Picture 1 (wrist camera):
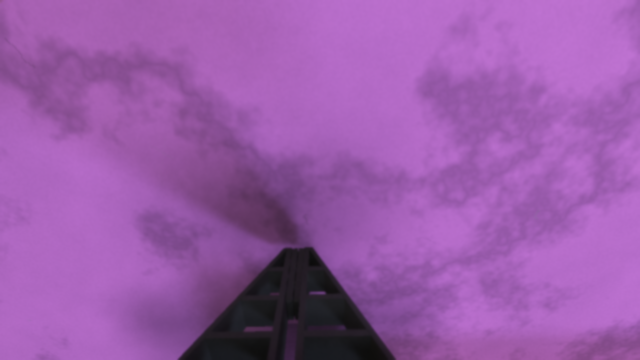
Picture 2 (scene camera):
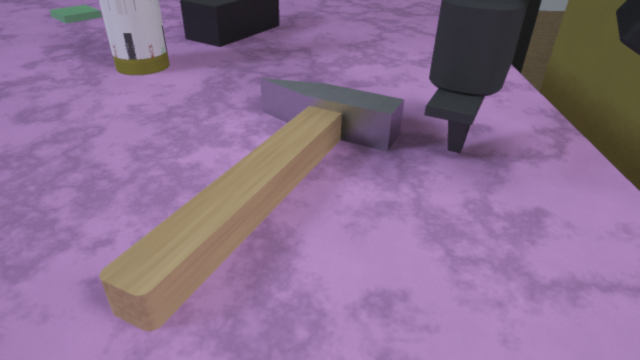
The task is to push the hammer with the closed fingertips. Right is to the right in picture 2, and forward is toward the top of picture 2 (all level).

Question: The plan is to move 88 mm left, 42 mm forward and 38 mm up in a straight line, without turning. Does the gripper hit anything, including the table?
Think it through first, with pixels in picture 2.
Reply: Path of the gripper's tip: (455, 148) to (323, 67)
Height above the table: 5 mm to 43 mm
After 39 mm, a finger hits the hammer at (401, 102).
Answer: Yes
